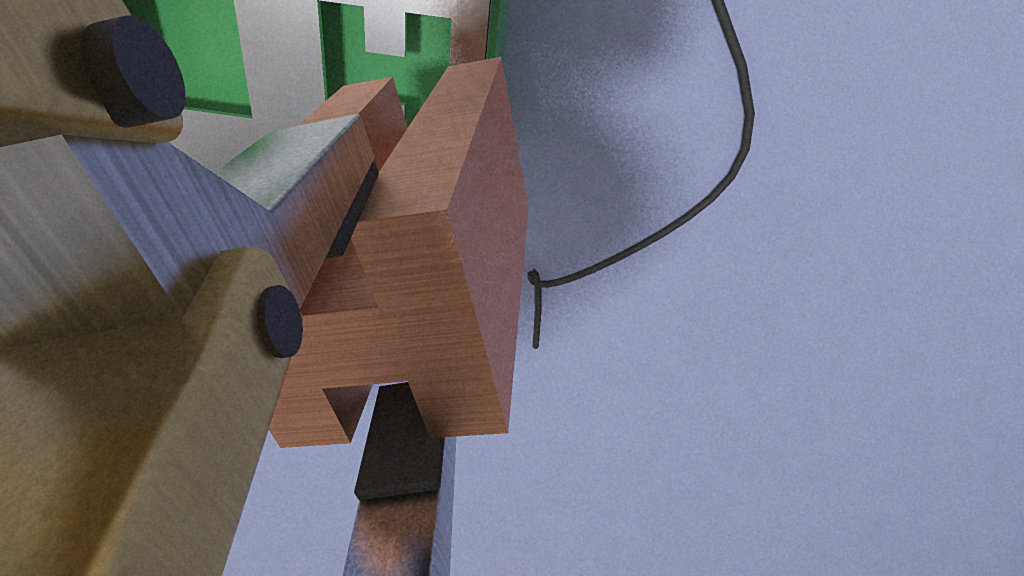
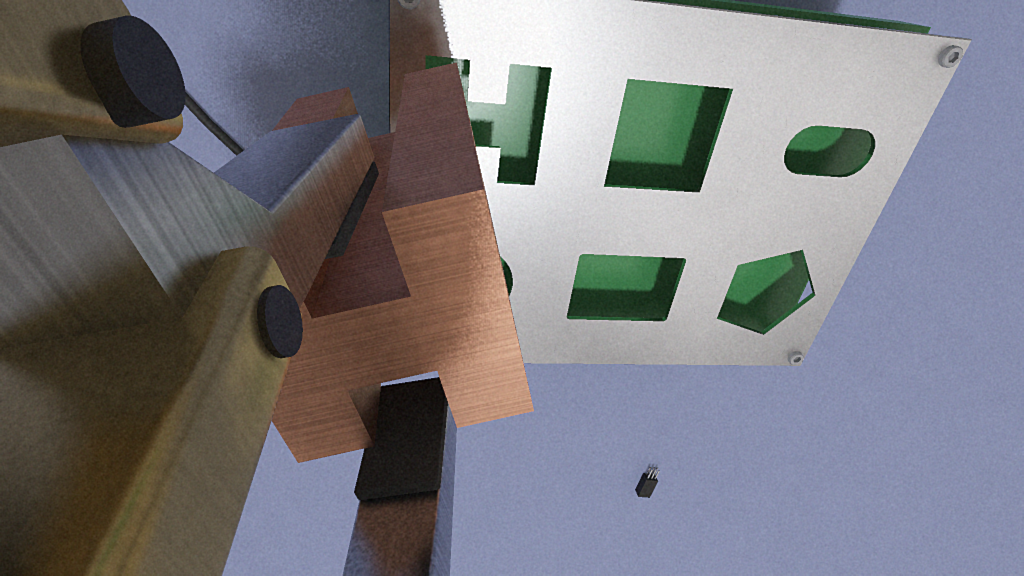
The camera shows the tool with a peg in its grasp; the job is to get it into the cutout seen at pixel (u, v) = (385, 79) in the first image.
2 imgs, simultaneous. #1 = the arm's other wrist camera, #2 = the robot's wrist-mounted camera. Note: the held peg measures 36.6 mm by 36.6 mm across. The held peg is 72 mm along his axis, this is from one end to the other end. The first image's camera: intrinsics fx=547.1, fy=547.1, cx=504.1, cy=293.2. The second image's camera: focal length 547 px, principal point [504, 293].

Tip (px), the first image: [441, 150]
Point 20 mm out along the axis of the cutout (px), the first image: [366, 98]
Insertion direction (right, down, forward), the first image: [0.08, -0.58, 0.81]
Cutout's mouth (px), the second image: [484, 125]
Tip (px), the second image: [400, 158]
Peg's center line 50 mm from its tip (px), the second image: [387, 262]
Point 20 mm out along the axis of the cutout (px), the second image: [490, 146]
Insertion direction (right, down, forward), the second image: [-0.11, -0.55, 0.83]
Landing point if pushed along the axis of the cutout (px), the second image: [406, 110]
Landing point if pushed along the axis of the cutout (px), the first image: [464, 99]
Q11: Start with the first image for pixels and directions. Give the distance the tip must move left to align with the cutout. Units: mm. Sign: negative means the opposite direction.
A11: 24
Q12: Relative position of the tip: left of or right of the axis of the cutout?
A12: Right
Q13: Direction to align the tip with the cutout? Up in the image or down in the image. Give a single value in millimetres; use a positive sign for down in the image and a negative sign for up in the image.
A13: -5
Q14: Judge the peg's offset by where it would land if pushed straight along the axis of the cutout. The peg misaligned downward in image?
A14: Yes
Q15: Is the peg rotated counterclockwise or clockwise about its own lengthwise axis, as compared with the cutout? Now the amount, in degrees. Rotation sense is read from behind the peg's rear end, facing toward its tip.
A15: Counterclockwise, 17.1°
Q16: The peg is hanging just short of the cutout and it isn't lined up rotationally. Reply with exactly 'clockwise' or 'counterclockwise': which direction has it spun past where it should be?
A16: counterclockwise
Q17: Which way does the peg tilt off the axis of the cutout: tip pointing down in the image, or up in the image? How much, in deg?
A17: 0.0°
